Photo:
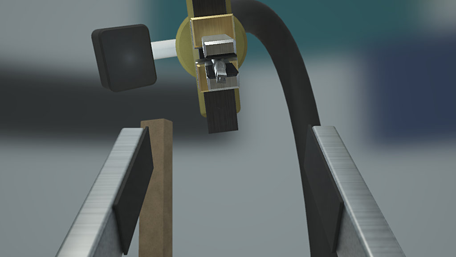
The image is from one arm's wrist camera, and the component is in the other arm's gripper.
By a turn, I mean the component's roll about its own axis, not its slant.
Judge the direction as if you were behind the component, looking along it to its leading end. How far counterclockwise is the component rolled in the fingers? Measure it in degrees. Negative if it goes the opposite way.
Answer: 11
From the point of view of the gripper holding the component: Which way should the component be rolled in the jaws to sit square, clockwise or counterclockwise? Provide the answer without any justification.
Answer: clockwise
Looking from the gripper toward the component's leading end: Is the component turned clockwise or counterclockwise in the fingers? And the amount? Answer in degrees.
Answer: counterclockwise, 11°
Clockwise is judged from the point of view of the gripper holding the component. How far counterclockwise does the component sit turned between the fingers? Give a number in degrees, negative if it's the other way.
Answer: 11
